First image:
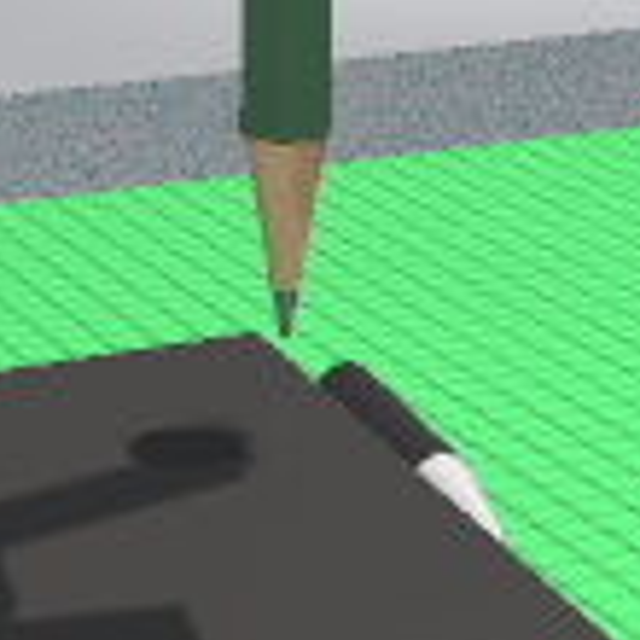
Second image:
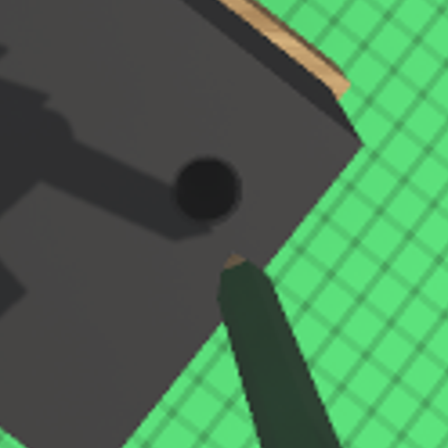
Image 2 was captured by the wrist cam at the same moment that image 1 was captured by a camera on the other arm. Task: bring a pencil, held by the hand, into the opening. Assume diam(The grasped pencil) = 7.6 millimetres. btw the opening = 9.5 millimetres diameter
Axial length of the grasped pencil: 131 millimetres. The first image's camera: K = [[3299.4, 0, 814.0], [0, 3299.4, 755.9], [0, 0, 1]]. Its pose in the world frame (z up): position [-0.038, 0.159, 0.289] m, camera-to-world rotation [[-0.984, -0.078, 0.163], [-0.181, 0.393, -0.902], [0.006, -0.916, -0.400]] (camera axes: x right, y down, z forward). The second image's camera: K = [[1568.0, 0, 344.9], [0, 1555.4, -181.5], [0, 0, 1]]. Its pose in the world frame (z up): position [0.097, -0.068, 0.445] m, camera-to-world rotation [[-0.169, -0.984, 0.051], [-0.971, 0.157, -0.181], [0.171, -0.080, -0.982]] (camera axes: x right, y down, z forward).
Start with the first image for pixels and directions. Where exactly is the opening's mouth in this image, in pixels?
(186, 440)
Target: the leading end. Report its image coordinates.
(284, 337)
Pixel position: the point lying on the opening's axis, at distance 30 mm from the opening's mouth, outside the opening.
(173, 78)
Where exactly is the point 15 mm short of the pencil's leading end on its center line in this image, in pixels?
(285, 153)
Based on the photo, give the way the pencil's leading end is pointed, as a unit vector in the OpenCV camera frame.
[-0.08, 0.90, 0.43]
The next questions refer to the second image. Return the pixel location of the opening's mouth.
(206, 191)
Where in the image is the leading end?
(231, 254)
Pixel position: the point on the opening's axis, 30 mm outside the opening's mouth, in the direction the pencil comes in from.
(211, 244)
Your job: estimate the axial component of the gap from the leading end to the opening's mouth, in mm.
9.0
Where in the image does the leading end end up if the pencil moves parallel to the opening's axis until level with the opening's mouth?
(229, 238)
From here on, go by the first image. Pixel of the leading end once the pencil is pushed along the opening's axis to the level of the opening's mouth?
(286, 441)
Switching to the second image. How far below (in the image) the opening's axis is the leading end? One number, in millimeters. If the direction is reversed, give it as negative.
7.2
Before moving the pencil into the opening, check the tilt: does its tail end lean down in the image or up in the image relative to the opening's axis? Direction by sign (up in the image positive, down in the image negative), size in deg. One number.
0
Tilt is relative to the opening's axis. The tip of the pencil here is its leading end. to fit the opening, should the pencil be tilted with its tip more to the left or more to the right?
right
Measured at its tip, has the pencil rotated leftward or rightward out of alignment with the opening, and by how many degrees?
Leftward, 3°
